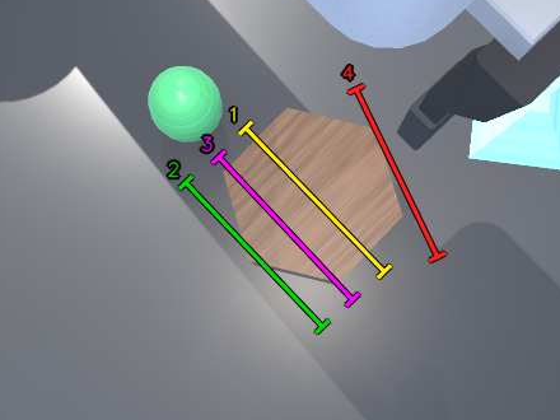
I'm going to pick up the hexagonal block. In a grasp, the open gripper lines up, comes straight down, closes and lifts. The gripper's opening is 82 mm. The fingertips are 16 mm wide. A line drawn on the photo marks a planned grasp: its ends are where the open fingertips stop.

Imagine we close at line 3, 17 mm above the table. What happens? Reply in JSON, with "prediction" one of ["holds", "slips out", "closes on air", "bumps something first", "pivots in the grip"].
{"prediction": "holds"}
